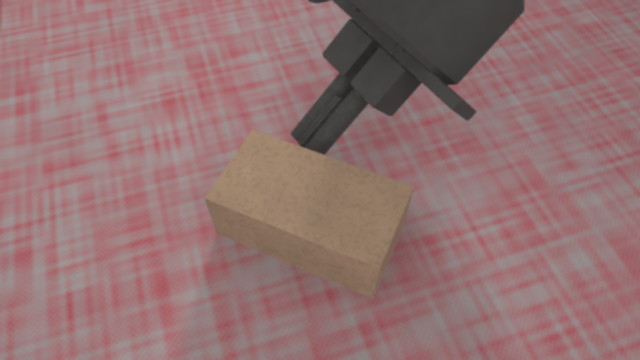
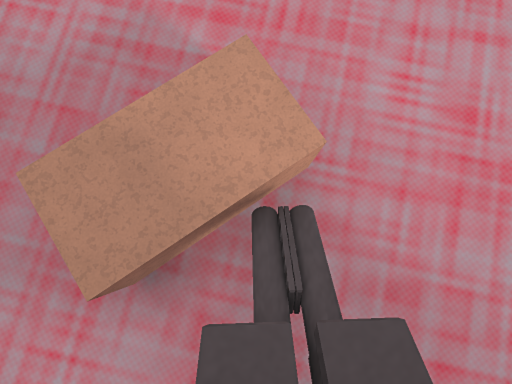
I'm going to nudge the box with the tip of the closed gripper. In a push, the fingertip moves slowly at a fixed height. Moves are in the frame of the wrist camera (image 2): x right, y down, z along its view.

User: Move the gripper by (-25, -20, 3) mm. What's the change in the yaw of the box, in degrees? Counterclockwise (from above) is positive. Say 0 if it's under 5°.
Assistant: 12

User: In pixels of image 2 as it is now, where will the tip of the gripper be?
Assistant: (212, 160)

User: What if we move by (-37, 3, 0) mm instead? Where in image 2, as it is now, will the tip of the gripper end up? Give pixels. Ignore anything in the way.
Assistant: (177, 227)

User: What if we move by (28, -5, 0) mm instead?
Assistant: (361, 202)

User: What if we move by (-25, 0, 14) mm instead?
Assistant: (217, 214)
